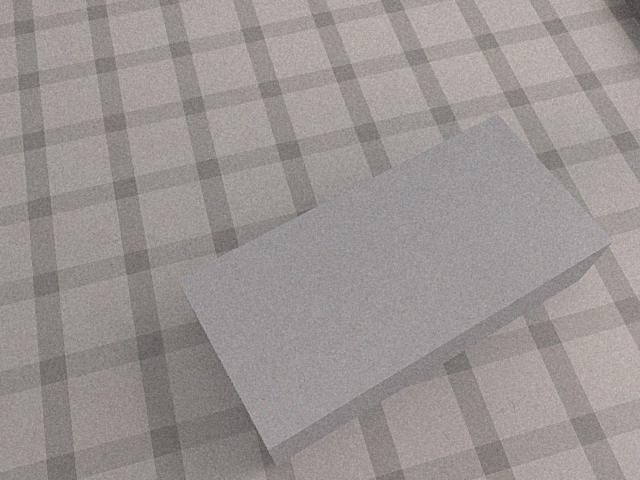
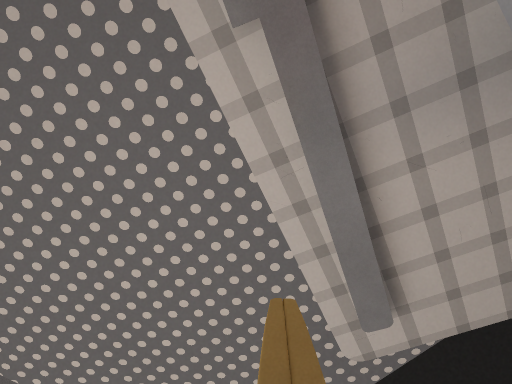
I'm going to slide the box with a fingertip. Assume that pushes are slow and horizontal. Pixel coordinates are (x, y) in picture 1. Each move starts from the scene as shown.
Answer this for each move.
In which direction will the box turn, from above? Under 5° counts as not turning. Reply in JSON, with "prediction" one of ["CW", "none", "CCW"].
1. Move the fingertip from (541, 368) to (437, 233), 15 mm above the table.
{"prediction": "CCW"}
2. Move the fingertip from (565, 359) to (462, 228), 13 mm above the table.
{"prediction": "CCW"}
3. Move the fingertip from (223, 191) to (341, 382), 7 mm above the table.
{"prediction": "CCW"}
